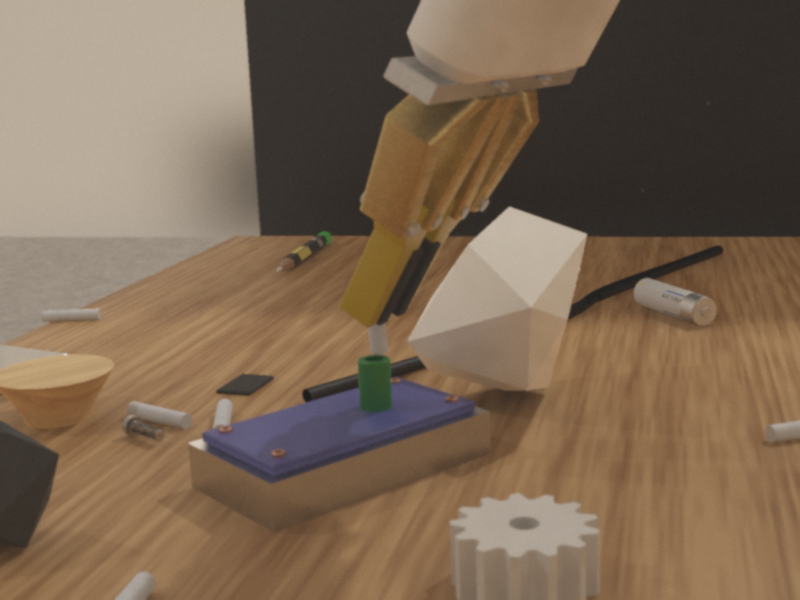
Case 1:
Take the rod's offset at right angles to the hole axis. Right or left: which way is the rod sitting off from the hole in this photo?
right

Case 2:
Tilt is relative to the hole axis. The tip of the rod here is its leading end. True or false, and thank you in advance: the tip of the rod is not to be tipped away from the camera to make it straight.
True

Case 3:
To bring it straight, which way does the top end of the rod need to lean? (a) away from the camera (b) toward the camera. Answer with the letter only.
a

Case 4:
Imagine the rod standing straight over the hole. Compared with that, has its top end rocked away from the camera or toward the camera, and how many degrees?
Toward the camera, 5 degrees.

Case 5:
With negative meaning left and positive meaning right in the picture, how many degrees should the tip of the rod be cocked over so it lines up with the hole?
-4°

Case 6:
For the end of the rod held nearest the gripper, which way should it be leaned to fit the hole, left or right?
right

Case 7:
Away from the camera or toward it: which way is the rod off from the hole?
away

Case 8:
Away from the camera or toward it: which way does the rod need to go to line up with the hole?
toward
